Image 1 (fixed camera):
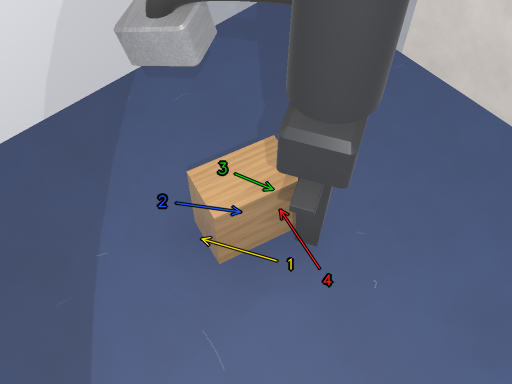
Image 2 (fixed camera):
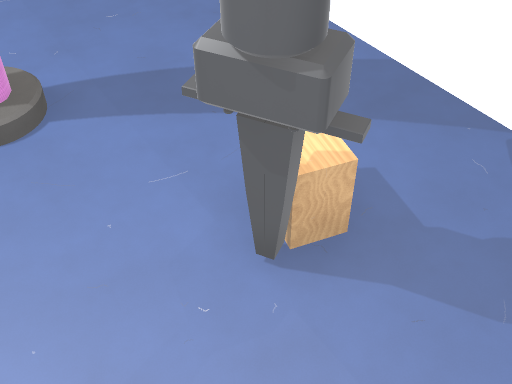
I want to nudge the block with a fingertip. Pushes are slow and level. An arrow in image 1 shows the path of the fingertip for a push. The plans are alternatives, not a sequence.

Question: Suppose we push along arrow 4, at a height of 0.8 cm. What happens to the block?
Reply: It slides, and turns counterclockwise by about 30° (seen from above).

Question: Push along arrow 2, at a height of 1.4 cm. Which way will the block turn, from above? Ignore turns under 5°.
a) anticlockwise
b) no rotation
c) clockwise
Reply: a
